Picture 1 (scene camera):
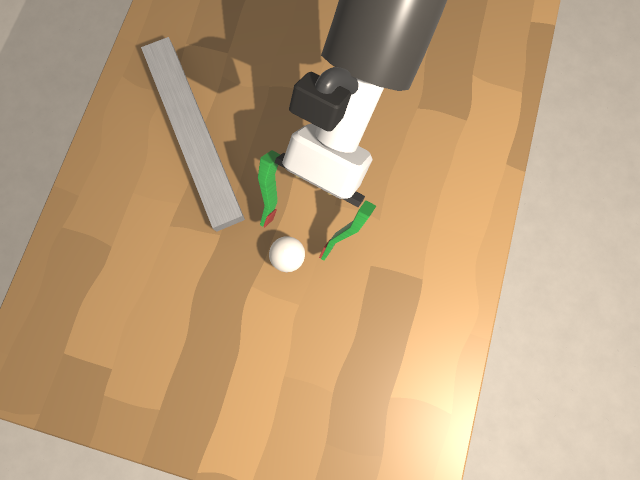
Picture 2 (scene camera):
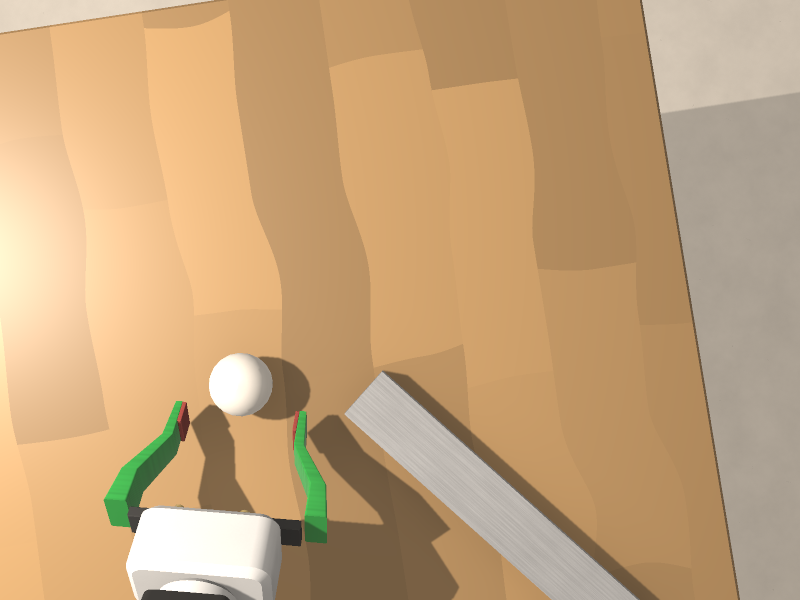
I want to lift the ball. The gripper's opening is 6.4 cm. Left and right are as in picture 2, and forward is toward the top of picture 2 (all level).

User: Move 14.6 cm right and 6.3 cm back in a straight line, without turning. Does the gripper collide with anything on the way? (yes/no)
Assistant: yes
